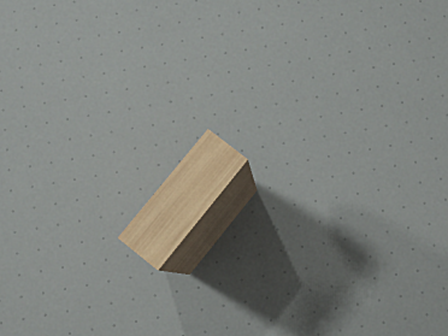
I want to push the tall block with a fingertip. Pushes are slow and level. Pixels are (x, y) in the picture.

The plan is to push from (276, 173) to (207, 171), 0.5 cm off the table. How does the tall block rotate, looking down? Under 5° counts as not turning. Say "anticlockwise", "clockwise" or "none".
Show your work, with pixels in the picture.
In the picture, it goes mostly left.
The center of mass is at (197, 210). Projected to the push's height, it's at (207, 218).
The push's line passes above the center of mass.
Pushing left, above the center of mass, turns it counterclockwise.
Answer: anticlockwise
